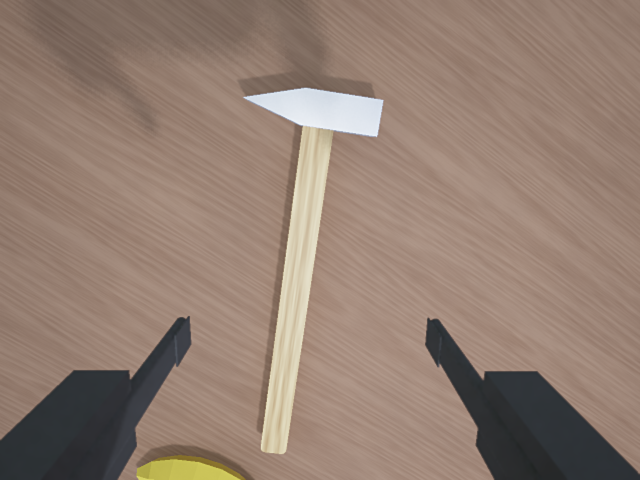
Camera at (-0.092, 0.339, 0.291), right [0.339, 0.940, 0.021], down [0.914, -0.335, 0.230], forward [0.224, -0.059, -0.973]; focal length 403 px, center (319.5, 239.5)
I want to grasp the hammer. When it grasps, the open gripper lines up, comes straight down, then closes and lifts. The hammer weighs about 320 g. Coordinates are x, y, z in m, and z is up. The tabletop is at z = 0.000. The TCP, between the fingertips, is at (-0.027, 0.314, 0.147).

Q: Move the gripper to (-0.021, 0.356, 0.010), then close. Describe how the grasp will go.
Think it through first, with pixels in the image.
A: Open fingertips: (304, 231) and (431, 233)
Their height above the table: 0.010 m
Way in: a finger hits the hammer at (304, 241).
Answer: A finger hits the hammer on the way in.
